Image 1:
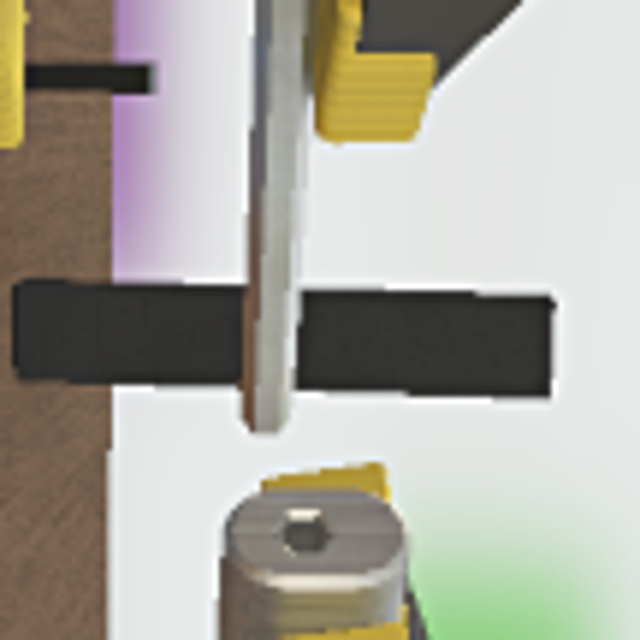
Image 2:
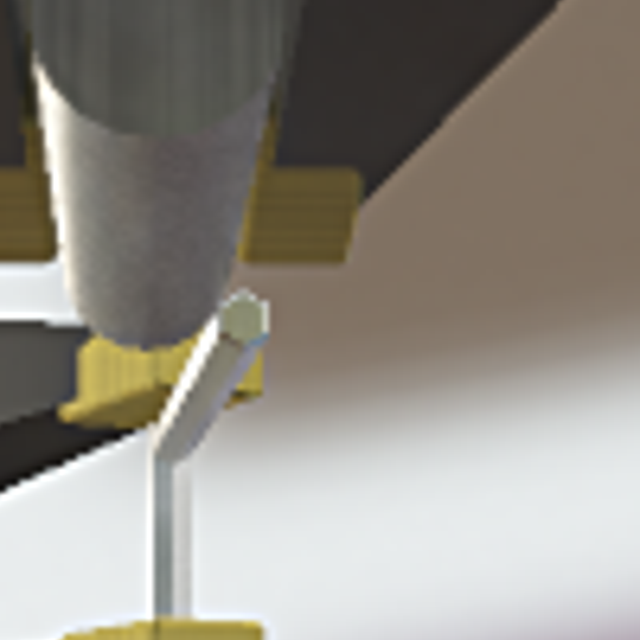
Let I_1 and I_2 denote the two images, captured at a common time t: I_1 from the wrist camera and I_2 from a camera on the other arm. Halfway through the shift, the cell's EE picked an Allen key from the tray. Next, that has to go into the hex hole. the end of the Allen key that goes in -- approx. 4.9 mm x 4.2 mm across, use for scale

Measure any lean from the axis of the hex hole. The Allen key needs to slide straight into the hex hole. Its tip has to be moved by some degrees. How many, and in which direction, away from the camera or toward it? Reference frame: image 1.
5 degrees, toward the camera.
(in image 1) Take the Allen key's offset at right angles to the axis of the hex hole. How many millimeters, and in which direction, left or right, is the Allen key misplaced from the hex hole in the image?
4.8 mm, left
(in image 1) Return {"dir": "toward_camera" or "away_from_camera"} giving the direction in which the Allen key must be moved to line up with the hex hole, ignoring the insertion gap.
{"dir": "toward_camera"}
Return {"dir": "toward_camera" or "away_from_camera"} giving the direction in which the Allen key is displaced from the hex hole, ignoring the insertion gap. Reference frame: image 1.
{"dir": "away_from_camera"}
